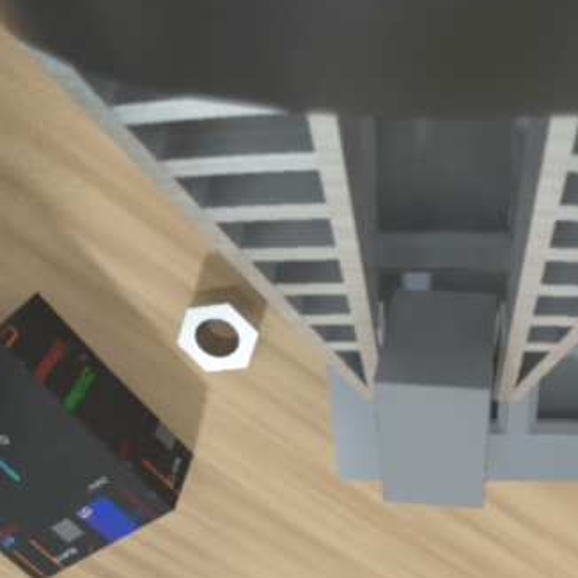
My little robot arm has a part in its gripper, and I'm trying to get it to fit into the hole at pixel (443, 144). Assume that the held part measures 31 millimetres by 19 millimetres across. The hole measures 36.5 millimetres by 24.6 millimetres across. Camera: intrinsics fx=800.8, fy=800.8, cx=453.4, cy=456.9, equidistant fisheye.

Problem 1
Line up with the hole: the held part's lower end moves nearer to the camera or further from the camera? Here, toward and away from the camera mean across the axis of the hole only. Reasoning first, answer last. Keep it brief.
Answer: Leading end at (445, 354), hole at (443, 144)
Gap along the axis ≈ 4.1 mm
Pushed straight in, it lands at (445, 342)
Its miss has a component of 198.3 px further from the camera
Scale that way ≈ 4.77 px/mm
Offset = 198.3 / 4.77 = 41.6 mm
Answer: Nearer
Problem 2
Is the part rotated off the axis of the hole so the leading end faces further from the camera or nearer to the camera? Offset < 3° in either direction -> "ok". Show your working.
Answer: If it were straight, the part would be seen about 33° from end-on
It's seen about 41° from end-on
Its rear end leans 41 - 33 = 8° further from the camera, so its leading end points nearer to the camera
Answer: Nearer
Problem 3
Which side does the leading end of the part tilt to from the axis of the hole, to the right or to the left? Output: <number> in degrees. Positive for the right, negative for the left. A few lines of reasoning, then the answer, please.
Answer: Leading end at (445, 354)
20 mm back along its center line: (435, 427)
If it were straight, that would be at (445, 416)
The difference has a component of 10.1 px to the left
At about 5.62 px/mm, that's 10.1 / 5.62 = 1.8 mm
Its rear end leans asin(1.8 / 20) = 5° that way, so its leading end points to the right
Answer: 5
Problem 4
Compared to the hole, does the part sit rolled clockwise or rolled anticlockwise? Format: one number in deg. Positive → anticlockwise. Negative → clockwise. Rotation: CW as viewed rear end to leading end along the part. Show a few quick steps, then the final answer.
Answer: Across its leading end, its midline runs from (397, 351) to (493, 357)
Matched to the hole, that would run from (397, 351) to (493, 357)
So it's rolled about 0°
Answer: 0
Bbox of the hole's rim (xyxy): [370, 44, 518, 238]
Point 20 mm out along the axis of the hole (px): (443, 185)
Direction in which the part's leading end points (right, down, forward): [0.08, -0.74, 0.66]
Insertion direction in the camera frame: [-0.01, -0.65, 0.76]
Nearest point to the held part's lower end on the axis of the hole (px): (443, 152)
